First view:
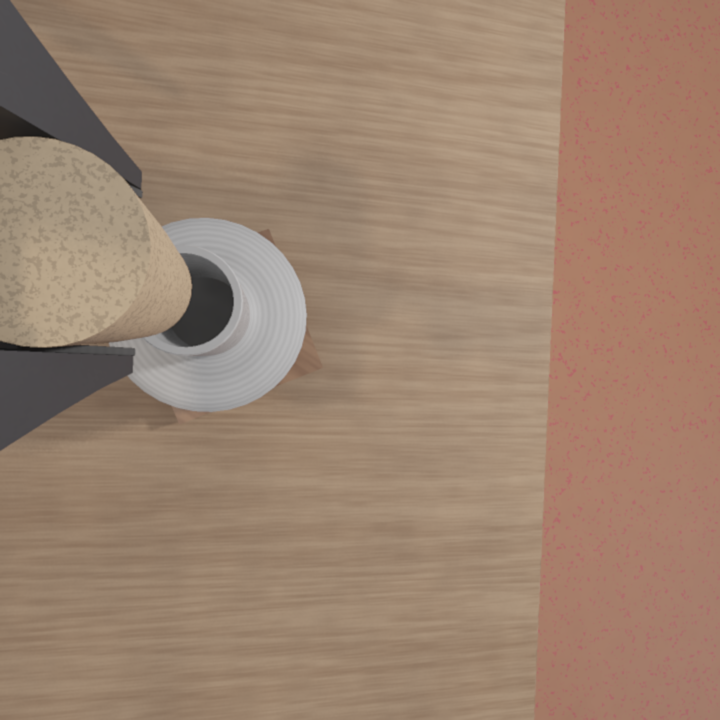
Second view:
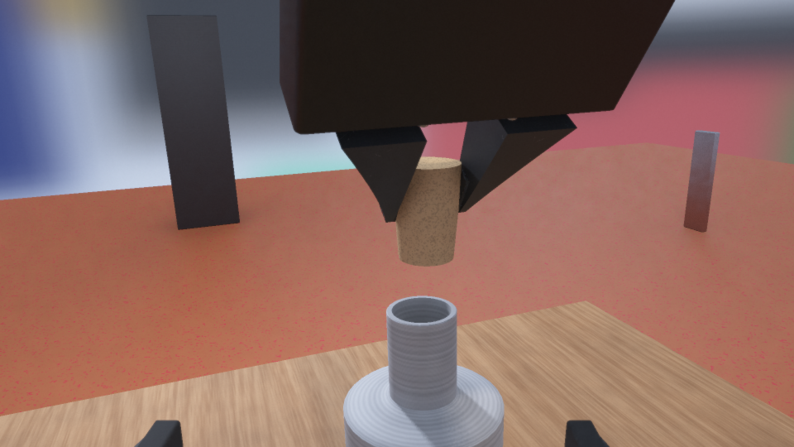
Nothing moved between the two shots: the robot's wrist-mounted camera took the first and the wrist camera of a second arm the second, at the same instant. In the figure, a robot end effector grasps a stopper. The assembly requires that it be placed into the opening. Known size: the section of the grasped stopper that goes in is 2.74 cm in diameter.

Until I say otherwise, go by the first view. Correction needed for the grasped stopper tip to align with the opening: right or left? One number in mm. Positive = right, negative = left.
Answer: 5.6
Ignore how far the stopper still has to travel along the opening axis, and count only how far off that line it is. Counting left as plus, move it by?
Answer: -5.6 mm
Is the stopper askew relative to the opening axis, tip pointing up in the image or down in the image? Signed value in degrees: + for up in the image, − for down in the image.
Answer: 1
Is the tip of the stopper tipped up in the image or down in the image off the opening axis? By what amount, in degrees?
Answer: up, 1°
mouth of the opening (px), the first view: x=185, y=300
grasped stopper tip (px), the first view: x=136, y=285
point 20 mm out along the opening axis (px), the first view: x=169, y=290
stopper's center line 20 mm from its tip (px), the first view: x=102, y=270
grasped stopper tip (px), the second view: x=426, y=256
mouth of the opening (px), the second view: x=421, y=309
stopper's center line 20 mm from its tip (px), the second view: x=426, y=212
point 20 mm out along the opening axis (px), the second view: x=420, y=269
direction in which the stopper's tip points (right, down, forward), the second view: [0.01, 0.96, 0.29]
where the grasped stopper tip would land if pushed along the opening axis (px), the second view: x=426, y=314
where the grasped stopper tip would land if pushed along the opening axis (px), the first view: x=165, y=300
